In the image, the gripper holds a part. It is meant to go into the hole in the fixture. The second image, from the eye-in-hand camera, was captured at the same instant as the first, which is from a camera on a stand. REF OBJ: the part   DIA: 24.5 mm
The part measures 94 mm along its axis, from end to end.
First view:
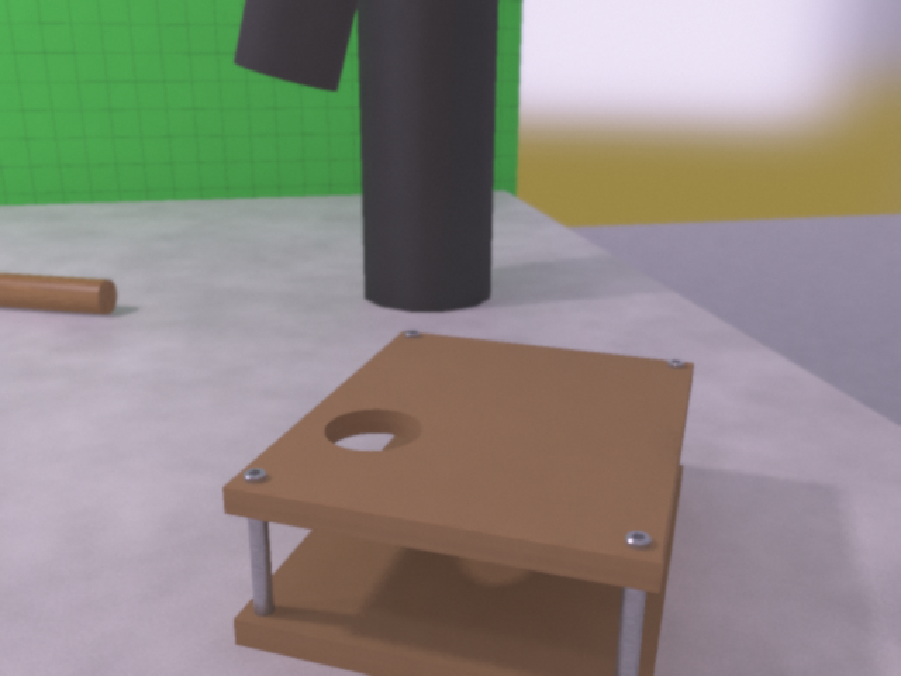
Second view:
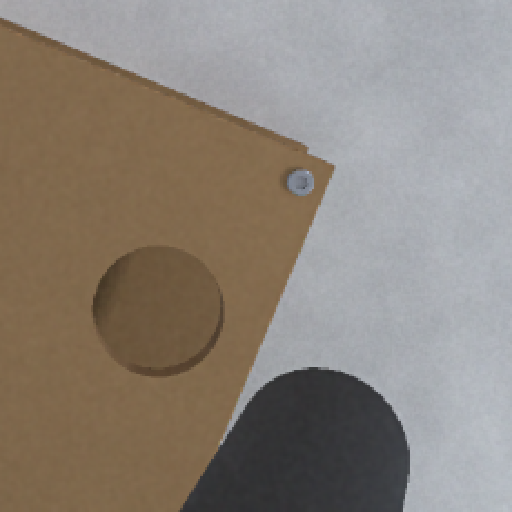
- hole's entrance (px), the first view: (373, 429)
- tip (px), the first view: (286, 76)
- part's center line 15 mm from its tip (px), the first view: (300, 10)
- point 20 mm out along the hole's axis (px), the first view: (372, 358)
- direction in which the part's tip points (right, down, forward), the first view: [-0.27, 0.92, 0.30]
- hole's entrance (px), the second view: (158, 311)
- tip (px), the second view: (320, 455)
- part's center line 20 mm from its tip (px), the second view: (303, 500)
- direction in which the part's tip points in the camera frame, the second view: [0.26, 0.02, 0.97]
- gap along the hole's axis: 90.0 mm
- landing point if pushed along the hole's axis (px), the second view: (252, 318)
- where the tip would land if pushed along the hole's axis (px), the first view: (303, 428)
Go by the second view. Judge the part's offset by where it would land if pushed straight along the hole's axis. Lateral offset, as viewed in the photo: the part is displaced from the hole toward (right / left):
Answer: Right
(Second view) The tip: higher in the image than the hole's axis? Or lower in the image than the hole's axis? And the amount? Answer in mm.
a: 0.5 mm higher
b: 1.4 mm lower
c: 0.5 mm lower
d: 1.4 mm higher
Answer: b
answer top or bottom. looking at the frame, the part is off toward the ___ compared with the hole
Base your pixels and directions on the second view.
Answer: bottom
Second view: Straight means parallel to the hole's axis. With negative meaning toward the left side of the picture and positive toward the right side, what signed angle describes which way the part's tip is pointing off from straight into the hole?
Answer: +15°
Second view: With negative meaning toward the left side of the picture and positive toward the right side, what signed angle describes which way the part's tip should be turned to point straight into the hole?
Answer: -15°
